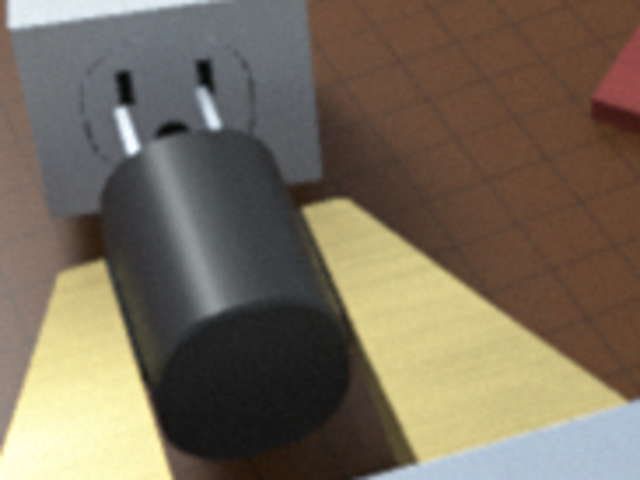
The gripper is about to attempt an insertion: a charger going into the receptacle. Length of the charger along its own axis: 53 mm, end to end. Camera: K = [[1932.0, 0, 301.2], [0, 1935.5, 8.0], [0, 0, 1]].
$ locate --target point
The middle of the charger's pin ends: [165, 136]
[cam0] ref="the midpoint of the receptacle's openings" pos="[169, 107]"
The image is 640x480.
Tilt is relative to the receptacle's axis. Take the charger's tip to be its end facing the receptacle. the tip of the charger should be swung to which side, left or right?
right
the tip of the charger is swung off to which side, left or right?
left
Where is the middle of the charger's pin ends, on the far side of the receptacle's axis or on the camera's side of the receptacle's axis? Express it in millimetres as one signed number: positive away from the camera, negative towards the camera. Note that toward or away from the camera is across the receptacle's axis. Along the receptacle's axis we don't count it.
-0.4
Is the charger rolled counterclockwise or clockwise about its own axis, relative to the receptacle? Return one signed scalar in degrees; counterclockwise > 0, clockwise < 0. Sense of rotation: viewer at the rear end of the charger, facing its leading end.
0
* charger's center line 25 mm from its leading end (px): [205, 245]
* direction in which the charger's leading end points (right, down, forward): [-0.28, -0.58, 0.76]
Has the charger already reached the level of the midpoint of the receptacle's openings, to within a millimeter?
no
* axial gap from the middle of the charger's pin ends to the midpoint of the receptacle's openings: 7.3 mm
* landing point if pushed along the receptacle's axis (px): [162, 106]
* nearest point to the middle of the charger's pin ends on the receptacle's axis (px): [172, 137]
